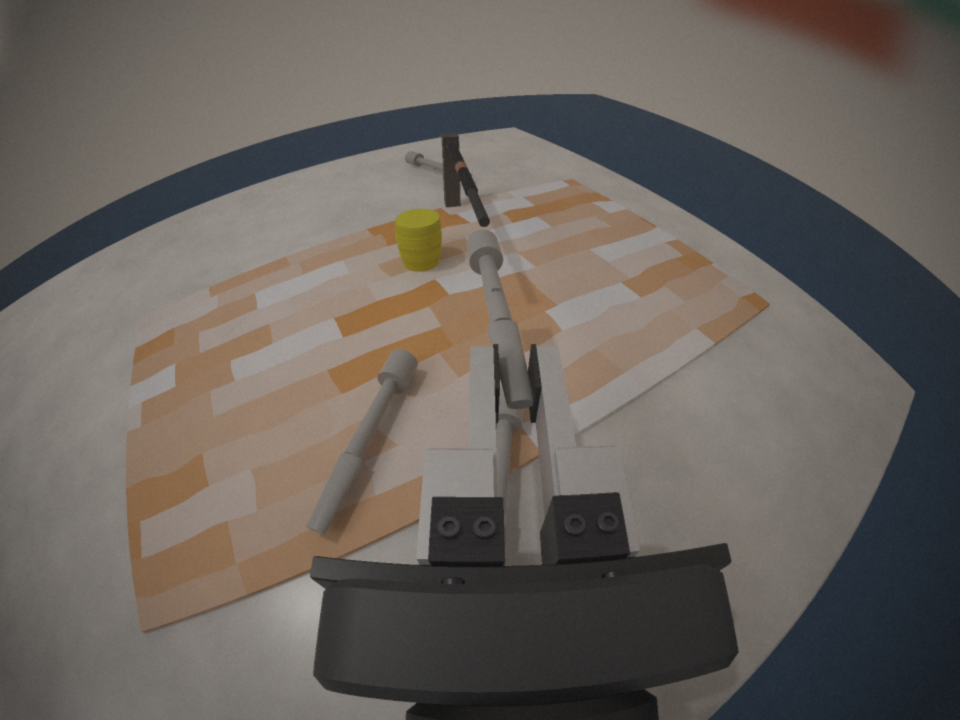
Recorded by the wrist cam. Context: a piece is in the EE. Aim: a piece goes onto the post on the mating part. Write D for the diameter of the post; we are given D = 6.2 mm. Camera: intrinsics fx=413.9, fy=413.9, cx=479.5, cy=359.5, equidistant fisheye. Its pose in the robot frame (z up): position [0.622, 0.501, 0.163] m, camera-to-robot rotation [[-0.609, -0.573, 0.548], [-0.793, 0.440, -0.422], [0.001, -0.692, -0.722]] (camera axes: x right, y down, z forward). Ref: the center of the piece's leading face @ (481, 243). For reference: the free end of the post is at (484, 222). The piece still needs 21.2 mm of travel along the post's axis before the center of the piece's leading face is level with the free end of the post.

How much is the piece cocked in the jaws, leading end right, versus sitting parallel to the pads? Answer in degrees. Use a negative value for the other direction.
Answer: -7

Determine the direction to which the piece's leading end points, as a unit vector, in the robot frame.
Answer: [0.86, -0.51, 0.00]

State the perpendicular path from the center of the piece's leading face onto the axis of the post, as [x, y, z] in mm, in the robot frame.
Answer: [-2.4, -4.7, 0.6]

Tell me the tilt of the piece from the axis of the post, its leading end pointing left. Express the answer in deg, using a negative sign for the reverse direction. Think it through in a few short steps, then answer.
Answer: Leading end at (481, 243)
50 mm back along its center line: (497, 305)
If it were straight, that would be at (504, 305)
The difference has a component of 6.7 px left
At about 2.5 px/mm, that's 6.7 / 2.5 = 2.7 mm
Its tail end leans asin(2.7 / 50) = 3° that way, so its leading end points right
Final answer: -3

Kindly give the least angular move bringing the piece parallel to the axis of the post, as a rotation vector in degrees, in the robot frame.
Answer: [0, 0, 3]
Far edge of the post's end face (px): (486, 226)
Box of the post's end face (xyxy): [478, 217, 490, 227]
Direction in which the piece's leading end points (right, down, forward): [-0.12, -0.72, 0.69]
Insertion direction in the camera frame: [-0.18, -0.71, 0.68]
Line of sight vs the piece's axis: 31°
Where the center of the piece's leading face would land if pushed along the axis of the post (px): (474, 223)
